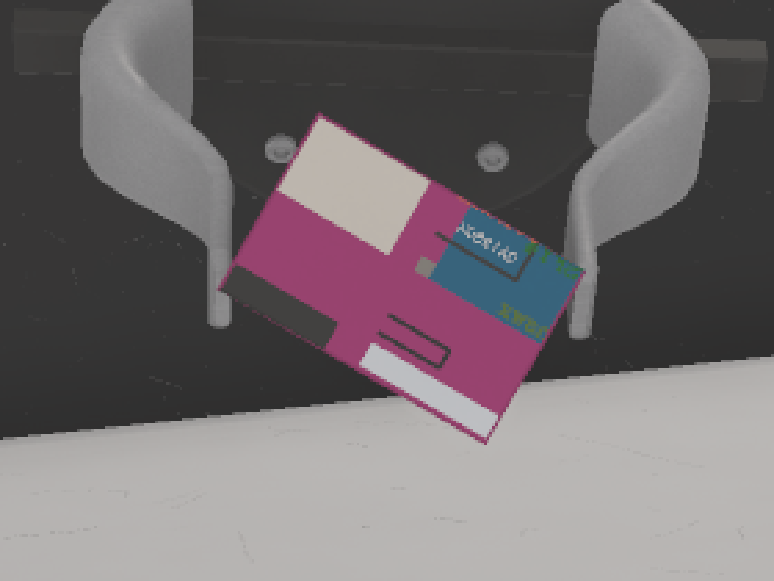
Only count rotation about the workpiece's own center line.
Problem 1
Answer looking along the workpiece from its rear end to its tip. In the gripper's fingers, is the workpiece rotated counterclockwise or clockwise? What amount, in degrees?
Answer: 28° counterclockwise
